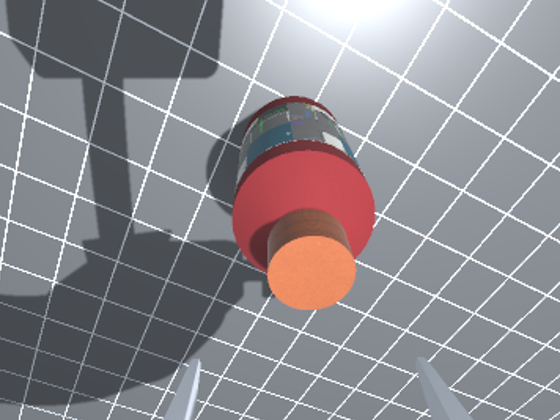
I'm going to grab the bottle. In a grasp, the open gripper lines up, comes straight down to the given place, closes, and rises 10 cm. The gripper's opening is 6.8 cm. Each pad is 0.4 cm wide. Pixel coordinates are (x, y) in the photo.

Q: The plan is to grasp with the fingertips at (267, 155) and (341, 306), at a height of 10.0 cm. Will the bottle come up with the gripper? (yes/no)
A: yes
